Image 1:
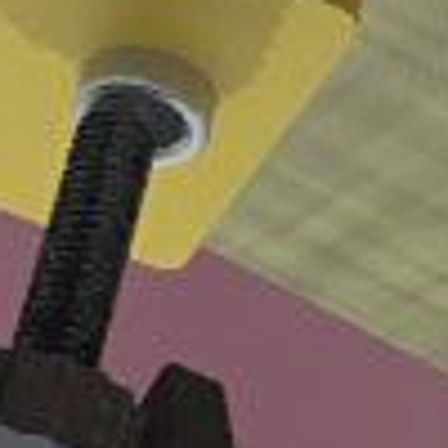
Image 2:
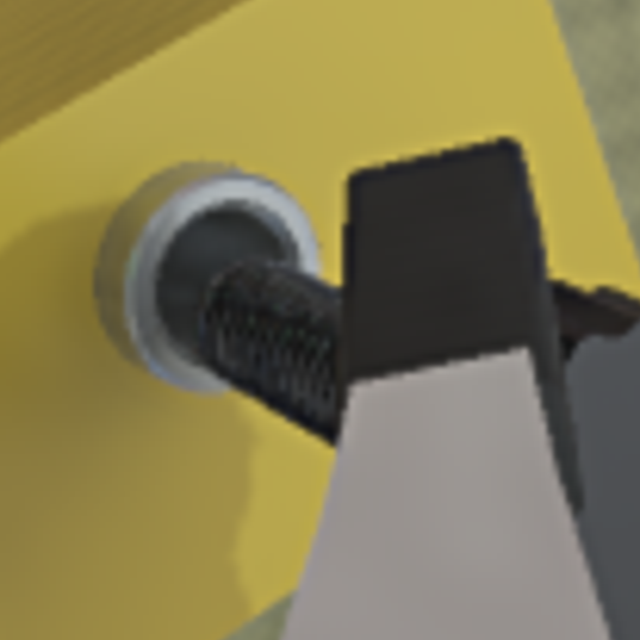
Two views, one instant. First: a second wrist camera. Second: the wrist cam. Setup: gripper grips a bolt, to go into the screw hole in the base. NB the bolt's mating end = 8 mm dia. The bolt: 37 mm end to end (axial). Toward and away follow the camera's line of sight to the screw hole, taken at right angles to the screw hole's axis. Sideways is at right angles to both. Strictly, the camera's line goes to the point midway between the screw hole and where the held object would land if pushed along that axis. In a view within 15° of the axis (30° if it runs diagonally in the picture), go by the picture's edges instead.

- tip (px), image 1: [117, 133]
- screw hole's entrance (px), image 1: [138, 125]
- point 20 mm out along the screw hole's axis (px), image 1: [86, 304]
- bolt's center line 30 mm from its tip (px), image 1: [40, 407]
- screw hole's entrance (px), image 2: [228, 285]
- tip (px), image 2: [249, 319]
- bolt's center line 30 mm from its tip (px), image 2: [541, 475]
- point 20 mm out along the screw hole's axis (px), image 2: [419, 367]
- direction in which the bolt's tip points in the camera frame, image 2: [-0.46, -0.17, 0.87]
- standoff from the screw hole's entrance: 2 mm
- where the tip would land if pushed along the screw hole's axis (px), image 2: [234, 312]
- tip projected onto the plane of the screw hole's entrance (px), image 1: [122, 117]

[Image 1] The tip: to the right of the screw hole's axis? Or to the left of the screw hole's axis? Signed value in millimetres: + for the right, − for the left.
-2

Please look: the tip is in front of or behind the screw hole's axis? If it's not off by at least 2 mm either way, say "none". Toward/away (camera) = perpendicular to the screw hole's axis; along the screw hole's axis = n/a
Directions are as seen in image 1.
none

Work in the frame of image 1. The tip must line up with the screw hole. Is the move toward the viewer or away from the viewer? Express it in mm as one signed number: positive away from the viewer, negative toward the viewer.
1

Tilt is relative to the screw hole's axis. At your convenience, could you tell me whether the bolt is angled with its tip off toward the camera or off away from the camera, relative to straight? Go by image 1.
Away
